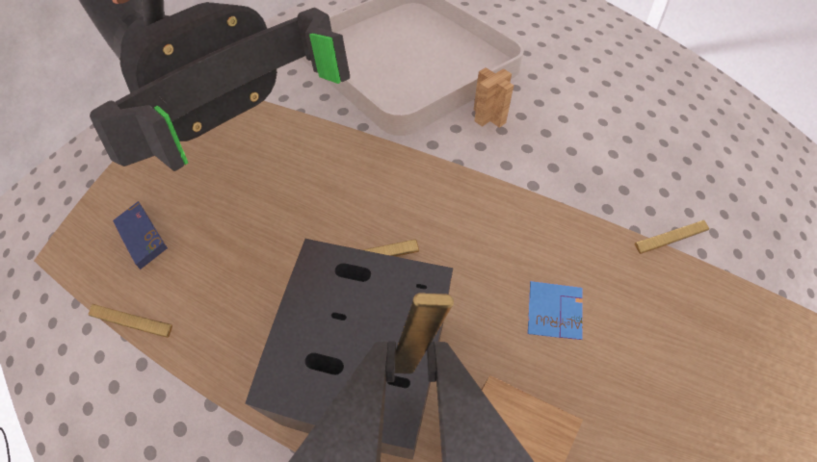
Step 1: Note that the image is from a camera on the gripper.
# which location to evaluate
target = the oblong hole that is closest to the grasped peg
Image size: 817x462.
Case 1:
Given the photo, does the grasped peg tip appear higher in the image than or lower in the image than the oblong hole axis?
lower
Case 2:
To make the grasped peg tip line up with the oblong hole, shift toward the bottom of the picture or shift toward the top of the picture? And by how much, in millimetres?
up, 2 mm
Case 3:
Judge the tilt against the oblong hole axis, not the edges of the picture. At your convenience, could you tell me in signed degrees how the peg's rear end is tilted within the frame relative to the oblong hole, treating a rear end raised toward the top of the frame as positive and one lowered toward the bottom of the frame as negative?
-2°
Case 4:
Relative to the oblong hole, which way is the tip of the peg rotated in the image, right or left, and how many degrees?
Left, 7 degrees
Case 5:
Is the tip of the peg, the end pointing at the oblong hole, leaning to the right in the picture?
No
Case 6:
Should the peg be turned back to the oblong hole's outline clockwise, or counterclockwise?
clockwise
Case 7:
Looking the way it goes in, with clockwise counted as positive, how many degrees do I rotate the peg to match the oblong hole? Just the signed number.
+13
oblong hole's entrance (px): [398, 381]
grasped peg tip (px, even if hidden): [401, 369]
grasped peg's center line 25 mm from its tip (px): [409, 352]
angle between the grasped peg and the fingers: 46°
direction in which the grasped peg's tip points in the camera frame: [-0.12, 0.49, 0.86]
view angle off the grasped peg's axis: 14°
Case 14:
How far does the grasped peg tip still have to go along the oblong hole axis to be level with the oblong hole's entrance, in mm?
Unclear from nearly end-on: probably 15 to 36 mm. A look from the side would help.
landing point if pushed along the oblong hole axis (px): [403, 385]
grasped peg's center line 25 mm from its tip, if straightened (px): [400, 349]
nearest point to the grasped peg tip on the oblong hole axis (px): [396, 364]
